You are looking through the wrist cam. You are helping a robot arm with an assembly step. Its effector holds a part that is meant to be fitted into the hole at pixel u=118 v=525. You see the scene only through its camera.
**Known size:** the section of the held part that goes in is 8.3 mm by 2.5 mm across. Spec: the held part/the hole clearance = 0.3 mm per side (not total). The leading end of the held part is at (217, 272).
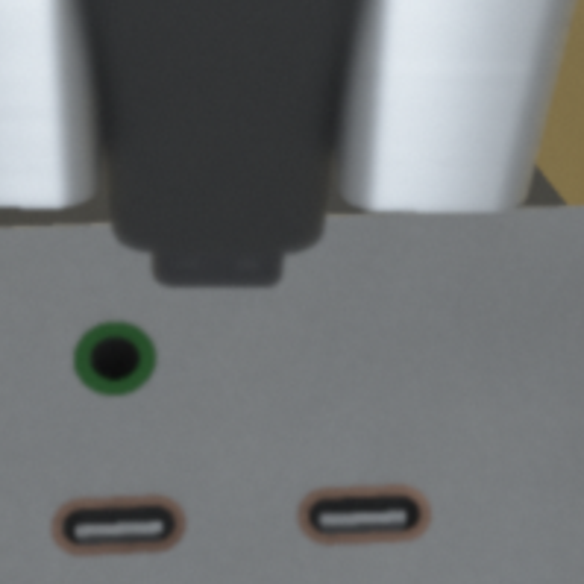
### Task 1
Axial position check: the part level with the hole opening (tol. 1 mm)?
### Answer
no
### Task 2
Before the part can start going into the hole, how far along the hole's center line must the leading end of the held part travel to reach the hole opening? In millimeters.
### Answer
31.9 mm
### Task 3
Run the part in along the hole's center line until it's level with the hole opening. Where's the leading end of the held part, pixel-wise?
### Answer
(214, 466)
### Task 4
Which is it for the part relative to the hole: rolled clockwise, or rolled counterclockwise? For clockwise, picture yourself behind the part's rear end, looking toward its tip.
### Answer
clockwise
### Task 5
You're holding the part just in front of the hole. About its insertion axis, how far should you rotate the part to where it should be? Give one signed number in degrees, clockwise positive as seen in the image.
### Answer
-3°
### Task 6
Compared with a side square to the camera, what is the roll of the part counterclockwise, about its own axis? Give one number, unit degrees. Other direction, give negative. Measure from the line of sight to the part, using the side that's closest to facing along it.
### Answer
0
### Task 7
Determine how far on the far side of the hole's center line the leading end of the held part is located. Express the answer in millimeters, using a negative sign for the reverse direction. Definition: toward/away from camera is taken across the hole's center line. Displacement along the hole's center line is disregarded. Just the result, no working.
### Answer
+4.5
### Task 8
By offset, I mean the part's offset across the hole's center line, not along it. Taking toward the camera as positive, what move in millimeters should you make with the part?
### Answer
4.5 mm
